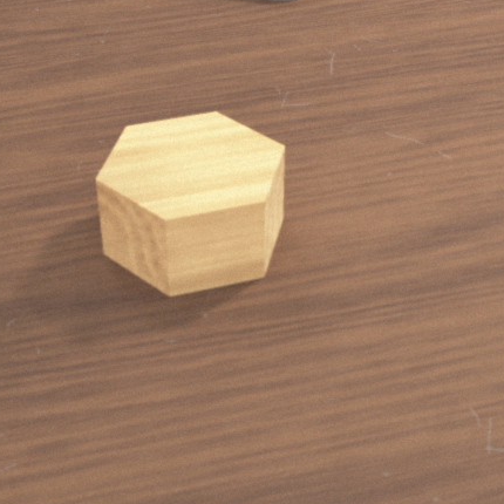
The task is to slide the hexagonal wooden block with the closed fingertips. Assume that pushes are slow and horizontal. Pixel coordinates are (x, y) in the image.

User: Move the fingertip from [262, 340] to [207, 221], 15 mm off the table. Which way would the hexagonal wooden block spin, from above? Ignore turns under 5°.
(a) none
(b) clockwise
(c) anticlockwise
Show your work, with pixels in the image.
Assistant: In the image, it goes mostly up.
The center of mass is at [193, 200]. Projected to the push's height, it's at [193, 192].
The push's line passes through the center of mass.
Pushing up, through the center of mass, slides it with almost no turn.
Answer: a
